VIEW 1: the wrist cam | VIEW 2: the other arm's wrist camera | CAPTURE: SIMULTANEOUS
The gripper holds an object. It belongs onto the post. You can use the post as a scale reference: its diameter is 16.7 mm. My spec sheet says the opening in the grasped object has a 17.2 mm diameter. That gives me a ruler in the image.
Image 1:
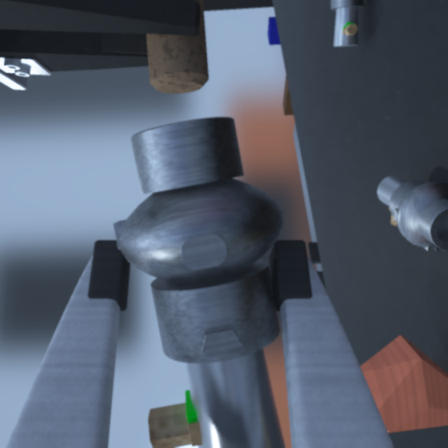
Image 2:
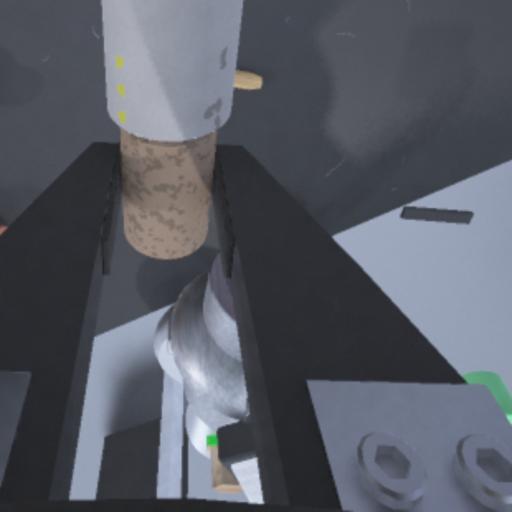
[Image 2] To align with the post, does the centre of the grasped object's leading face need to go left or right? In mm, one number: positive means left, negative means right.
21.6

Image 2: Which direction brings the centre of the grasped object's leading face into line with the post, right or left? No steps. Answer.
Left

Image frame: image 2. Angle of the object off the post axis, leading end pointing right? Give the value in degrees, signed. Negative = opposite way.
3.2

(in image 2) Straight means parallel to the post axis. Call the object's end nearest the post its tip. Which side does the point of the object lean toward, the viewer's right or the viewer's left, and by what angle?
The viewer's right, 3.2°

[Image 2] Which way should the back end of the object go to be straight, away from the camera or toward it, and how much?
Toward the camera, 5.7 degrees.

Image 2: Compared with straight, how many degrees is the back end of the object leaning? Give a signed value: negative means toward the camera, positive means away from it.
+5.7°

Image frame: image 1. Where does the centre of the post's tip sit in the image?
(180, 88)

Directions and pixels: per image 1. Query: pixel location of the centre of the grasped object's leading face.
(182, 128)

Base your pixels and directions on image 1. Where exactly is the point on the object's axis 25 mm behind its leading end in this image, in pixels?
(201, 233)

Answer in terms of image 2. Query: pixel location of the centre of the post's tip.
(165, 232)

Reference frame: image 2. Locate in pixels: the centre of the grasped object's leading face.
(265, 281)

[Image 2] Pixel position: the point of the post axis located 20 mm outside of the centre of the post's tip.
(163, 295)

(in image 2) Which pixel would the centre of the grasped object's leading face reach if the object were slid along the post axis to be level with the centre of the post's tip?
(274, 233)

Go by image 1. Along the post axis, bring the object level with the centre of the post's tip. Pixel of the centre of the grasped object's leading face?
(177, 64)
